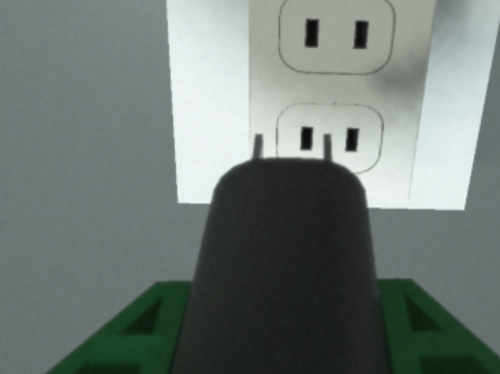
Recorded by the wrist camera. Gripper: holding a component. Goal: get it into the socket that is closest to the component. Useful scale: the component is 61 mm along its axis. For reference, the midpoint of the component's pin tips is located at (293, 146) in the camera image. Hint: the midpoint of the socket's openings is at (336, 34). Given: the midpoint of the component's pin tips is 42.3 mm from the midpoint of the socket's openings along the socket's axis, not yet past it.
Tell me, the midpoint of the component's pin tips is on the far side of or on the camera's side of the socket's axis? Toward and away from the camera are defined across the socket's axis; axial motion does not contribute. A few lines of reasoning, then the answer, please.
Leading end at (293, 146), socket at (336, 34)
Gap along the axis ≈ 42.3 mm
Pushed straight in, it lands at (297, 42)
Its miss has a component of 6.8 px away from the camera
Scale that way ≈ 3.45 px/mm
Offset = 6.8 / 3.45 = 2.0 mm
Final answer: far side

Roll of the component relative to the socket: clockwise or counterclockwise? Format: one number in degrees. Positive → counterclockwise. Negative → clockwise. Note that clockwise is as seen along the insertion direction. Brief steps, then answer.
Across its leading end, its midline runs from (255, 146) to (330, 146)
Matched to the socket, that would run from (255, 145) to (330, 147)
So it's rolled about 2° counterclockwise
Final answer: 2
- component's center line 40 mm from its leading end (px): (283, 353)
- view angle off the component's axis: 38 deg
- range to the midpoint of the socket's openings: 14.6 cm
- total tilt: 0 deg
